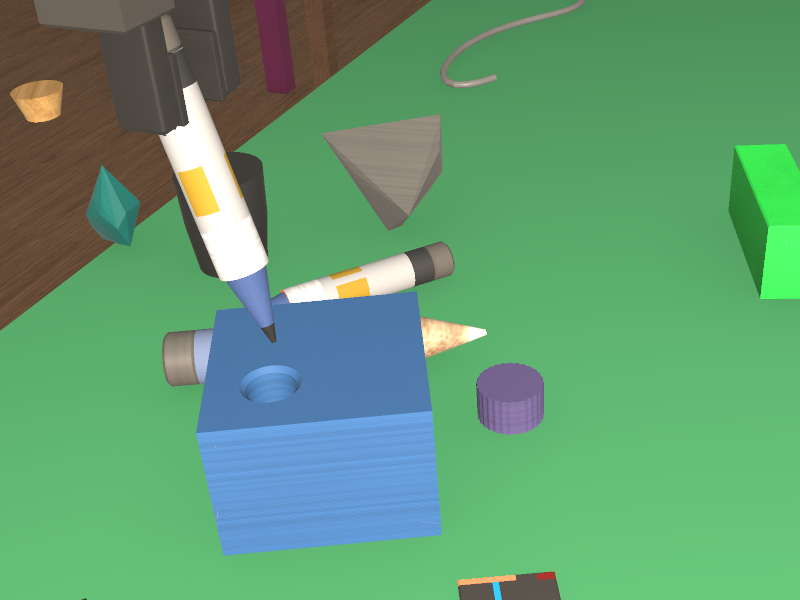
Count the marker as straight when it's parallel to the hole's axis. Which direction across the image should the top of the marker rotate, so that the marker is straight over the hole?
Right
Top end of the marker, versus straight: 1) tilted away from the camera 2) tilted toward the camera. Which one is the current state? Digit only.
1
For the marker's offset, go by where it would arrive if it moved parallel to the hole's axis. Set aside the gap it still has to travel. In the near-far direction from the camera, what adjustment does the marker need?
Move it nearer the camera.
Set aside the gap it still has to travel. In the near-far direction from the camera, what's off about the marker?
It's too far from the camera.
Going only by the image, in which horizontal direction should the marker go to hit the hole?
Leftward
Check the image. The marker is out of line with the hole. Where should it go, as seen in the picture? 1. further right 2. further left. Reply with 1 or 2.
2
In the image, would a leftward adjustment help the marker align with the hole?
Yes
